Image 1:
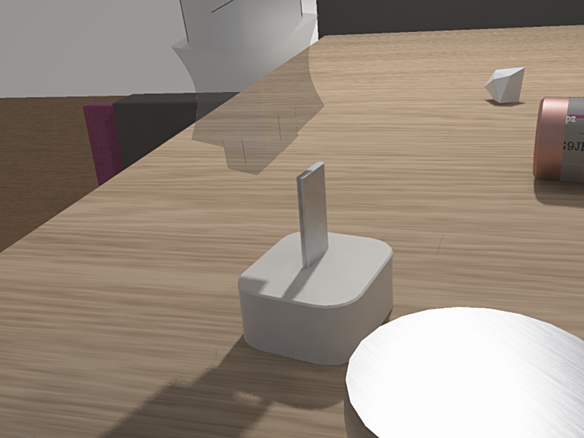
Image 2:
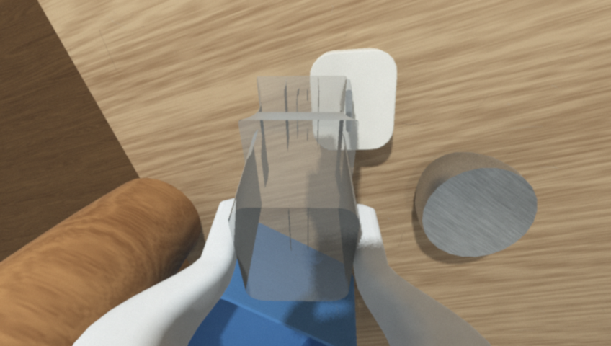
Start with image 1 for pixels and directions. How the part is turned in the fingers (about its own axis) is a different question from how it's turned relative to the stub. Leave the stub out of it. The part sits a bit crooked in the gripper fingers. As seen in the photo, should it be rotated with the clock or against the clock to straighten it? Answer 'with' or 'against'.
with

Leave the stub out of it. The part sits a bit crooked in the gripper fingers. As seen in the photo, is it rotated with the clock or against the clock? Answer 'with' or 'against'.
against

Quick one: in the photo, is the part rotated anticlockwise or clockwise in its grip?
It's rotated anticlockwise in its grip.

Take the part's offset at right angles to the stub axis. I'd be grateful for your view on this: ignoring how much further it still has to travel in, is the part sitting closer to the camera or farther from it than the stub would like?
farther

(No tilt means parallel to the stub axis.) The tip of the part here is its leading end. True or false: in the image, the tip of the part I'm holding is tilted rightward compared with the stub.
True

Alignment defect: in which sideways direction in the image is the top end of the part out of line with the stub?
Left

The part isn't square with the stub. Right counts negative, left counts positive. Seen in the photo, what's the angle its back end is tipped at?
2°

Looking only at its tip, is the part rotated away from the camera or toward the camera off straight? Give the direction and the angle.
Away from the camera, 14°

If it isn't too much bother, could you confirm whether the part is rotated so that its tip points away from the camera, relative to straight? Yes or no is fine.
Yes

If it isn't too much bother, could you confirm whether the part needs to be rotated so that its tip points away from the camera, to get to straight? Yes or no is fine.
No

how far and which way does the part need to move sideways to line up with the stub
16.0 mm right

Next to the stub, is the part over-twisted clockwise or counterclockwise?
clockwise

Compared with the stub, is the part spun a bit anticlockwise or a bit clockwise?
clockwise

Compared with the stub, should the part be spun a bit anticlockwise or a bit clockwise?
anticlockwise
